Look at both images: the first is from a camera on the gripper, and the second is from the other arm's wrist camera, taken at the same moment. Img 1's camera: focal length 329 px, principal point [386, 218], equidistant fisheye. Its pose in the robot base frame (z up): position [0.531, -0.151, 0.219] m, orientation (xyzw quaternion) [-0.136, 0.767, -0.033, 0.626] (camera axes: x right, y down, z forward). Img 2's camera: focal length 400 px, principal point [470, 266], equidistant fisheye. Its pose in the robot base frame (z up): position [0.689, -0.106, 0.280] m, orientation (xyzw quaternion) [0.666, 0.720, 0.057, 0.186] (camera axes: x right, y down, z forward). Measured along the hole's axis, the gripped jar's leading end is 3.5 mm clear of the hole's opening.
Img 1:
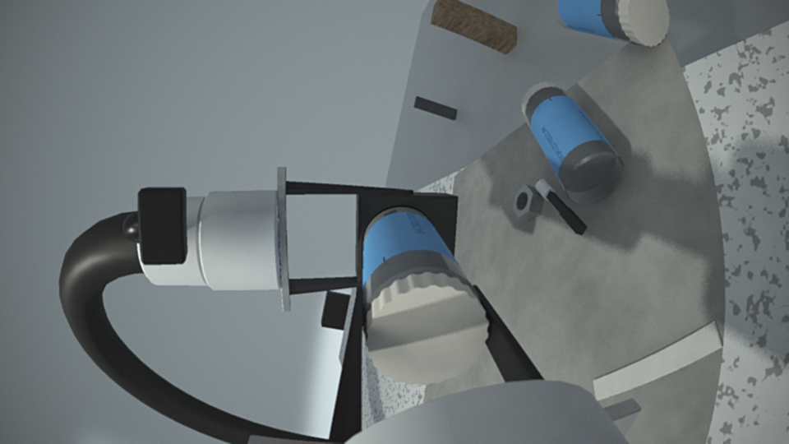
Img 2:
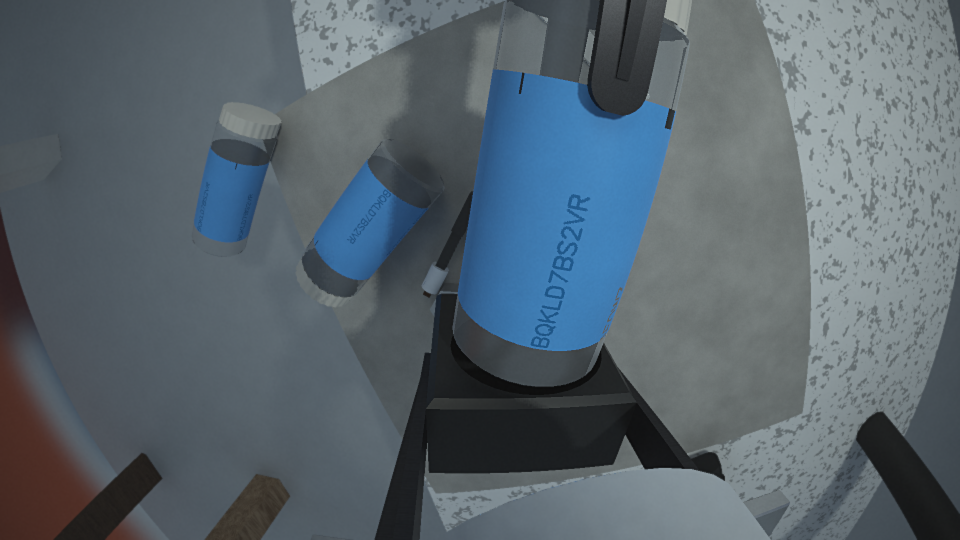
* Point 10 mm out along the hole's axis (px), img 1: [403, 245]
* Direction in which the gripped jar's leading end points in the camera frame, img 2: [-0.15, 0.88, 0.45]
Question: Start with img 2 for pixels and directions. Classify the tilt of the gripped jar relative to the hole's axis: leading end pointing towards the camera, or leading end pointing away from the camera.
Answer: Away
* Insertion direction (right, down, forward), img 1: [-0.14, -0.16, 0.98]
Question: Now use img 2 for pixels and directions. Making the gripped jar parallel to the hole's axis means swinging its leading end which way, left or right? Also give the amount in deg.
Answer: Right, 7 deg
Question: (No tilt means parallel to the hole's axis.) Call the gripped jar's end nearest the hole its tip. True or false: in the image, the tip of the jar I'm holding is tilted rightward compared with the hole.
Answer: False
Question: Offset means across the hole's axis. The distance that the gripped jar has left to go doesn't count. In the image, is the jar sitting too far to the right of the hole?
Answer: No
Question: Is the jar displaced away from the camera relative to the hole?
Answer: No
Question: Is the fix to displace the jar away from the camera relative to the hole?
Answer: Yes
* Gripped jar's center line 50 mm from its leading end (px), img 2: [558, 209]
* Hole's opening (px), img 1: [400, 242]
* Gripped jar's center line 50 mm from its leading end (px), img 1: [408, 269]
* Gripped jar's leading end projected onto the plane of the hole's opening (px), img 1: [399, 240]
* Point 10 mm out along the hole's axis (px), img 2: [529, 322]
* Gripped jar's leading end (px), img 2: [525, 339]
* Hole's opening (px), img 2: [526, 345]
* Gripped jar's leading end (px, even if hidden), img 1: [400, 241]
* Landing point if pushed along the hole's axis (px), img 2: [524, 347]
